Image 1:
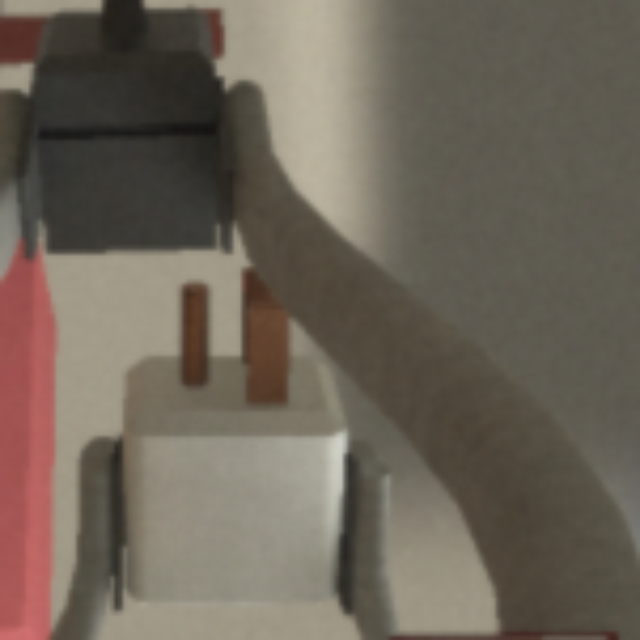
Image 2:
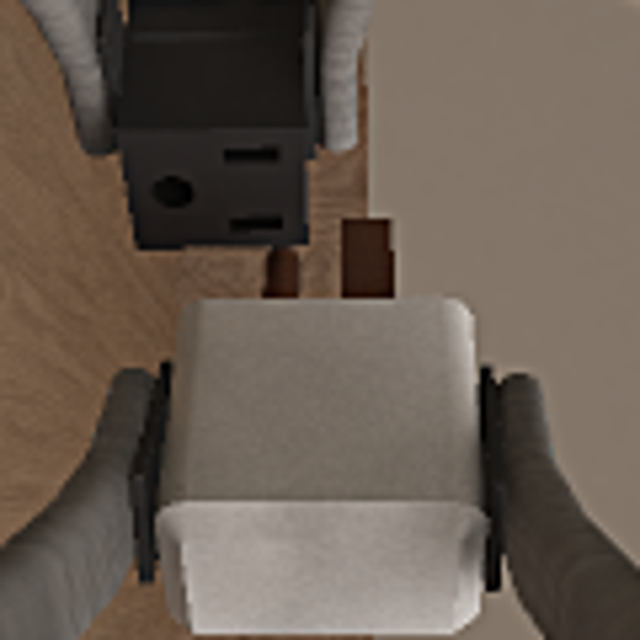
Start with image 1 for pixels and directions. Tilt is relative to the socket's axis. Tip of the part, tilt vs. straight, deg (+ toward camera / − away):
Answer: -6°

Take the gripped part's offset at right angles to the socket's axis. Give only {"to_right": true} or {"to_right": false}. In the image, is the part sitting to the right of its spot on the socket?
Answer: {"to_right": true}

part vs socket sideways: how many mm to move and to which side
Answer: 15 mm, left
